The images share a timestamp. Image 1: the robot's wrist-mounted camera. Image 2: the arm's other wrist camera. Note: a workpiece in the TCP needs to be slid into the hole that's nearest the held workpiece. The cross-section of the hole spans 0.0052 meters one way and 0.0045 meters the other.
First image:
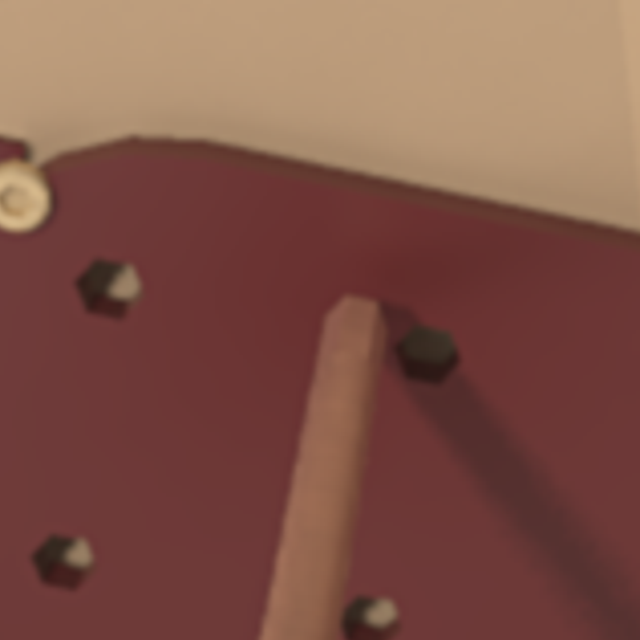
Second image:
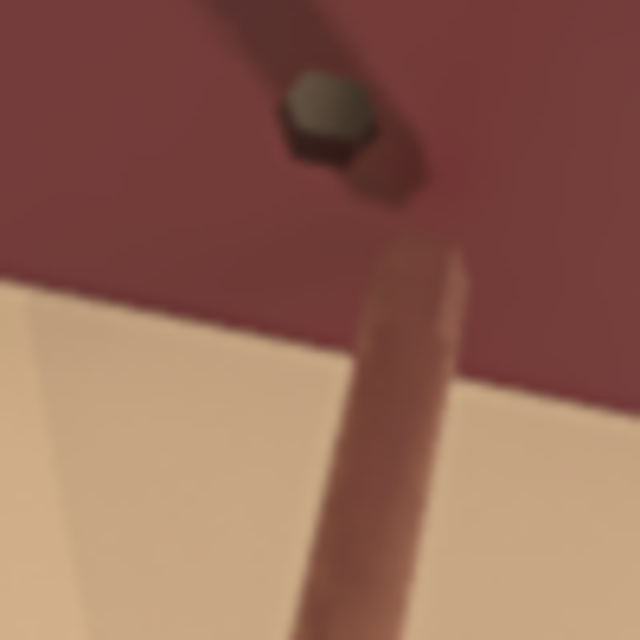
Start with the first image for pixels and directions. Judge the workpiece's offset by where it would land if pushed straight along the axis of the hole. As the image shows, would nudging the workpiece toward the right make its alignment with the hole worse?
No

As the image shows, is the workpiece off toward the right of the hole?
No

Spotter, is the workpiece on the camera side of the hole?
Yes
